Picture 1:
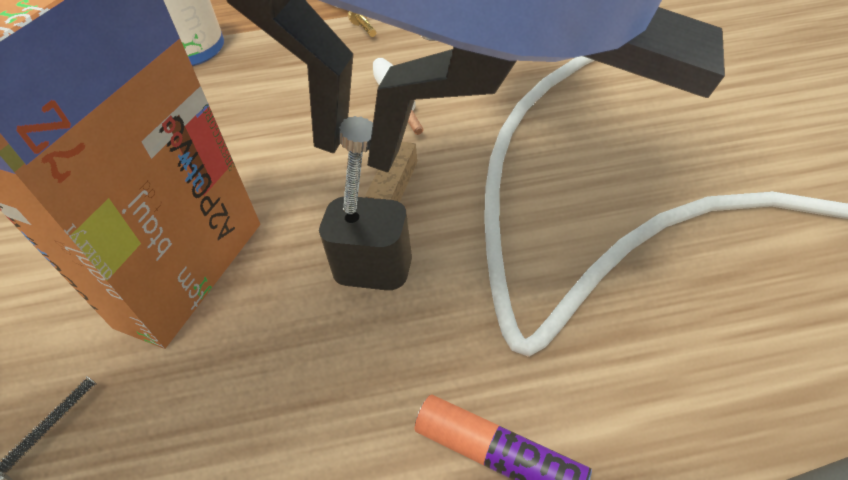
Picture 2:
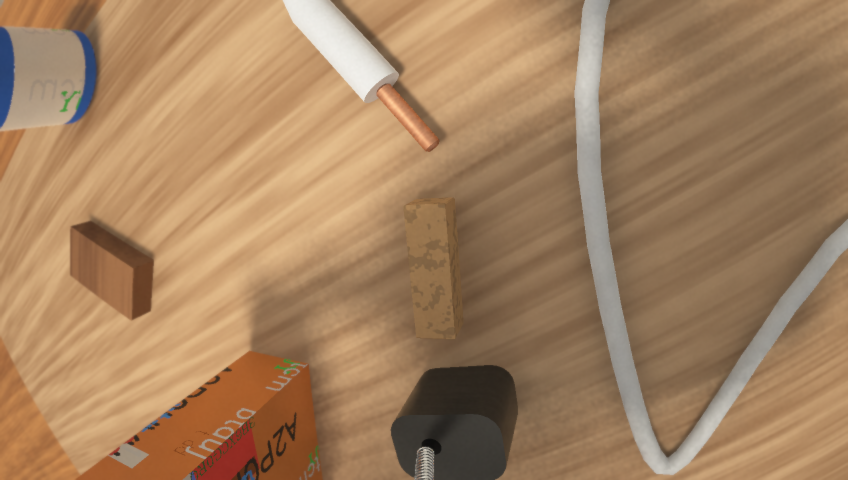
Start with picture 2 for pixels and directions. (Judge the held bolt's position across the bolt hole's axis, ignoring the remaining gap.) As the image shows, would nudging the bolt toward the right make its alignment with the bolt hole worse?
No
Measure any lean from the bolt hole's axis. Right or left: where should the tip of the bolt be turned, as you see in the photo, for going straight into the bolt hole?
right
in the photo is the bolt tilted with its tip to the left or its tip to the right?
left
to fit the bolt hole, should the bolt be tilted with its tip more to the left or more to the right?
right
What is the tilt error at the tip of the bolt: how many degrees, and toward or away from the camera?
5° away from the camera
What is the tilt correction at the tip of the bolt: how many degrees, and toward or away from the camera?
5° toward the camera
